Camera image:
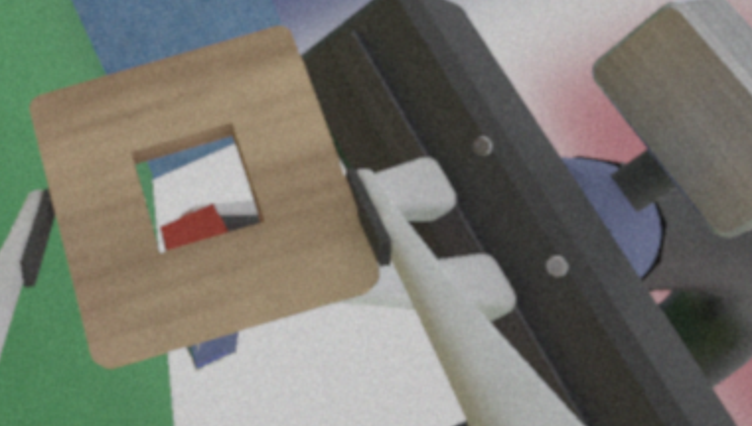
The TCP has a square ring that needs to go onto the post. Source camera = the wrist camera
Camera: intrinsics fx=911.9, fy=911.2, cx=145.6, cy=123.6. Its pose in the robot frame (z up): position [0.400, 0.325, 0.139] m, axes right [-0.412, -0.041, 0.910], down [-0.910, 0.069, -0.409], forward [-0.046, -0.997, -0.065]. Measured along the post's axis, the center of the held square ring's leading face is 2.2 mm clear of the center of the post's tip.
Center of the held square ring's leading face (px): (198, 197)
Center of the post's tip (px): (199, 240)
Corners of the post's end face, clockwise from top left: (159, 226), (213, 202), (239, 255), (184, 280)
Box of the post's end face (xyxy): [159, 202, 239, 280]
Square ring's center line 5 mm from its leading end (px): (196, 189)
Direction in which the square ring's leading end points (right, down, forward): [0.09, 0.33, 0.94]
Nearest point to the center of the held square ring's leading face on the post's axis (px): (198, 237)
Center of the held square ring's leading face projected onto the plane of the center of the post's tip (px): (198, 201)
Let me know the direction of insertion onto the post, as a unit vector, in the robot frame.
[-0.41, -0.90, -0.14]
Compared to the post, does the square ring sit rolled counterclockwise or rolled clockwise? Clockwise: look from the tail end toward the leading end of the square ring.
Clockwise
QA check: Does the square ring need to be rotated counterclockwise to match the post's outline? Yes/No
Yes
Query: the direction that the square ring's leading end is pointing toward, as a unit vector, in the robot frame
[-0.38, -0.92, -0.12]
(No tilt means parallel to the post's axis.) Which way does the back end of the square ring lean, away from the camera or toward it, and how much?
Toward the camera, 2.7 degrees.
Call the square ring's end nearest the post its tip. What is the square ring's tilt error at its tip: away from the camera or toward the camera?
The tip is off by 2.7° away from the camera.
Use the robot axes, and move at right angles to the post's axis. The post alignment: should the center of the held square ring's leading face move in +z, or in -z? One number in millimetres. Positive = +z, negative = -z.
-2.2
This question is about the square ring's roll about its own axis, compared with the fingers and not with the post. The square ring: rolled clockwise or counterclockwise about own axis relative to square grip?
Counterclockwise
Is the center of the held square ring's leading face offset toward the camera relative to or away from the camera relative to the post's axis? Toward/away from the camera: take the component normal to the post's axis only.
Away
